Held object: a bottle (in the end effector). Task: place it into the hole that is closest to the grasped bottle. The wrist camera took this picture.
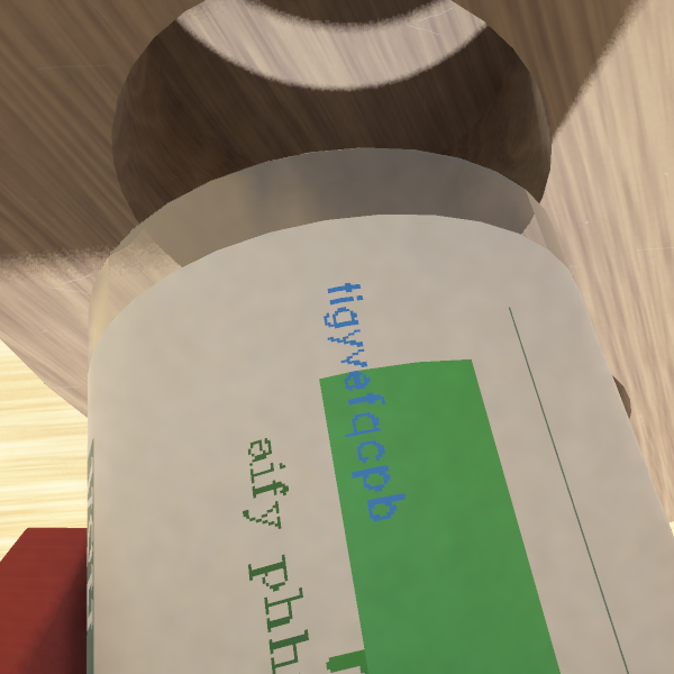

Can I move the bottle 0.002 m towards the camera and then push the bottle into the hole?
No. Tilt the bottle's rear end 9 deg left and 6 deg towards the camera, pivoting on its leading end. Then make that move, and guide it straight in.
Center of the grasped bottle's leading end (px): [334, 301]
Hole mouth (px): [337, 181]
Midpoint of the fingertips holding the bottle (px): [408, 590]
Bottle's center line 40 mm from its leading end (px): [400, 649]
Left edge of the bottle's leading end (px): [115, 329]
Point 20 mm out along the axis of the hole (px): [338, 295]
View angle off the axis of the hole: 41 deg
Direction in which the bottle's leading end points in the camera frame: [-0.20, -0.84, 0.50]
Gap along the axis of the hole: 0.019 m
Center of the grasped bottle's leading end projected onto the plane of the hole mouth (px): [333, 193]
